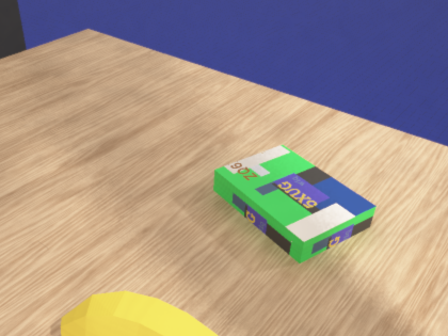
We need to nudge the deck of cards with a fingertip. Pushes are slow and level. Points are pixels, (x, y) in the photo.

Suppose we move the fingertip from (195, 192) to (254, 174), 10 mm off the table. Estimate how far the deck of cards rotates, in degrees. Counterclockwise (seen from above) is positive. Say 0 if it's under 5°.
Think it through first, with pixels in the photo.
In the photo, it goes mostly right.
The center of mass is at (290, 197).
The push's line passes above the center of mass.
Pushing right, above the center of mass, turns it clockwise.
Answer: -33
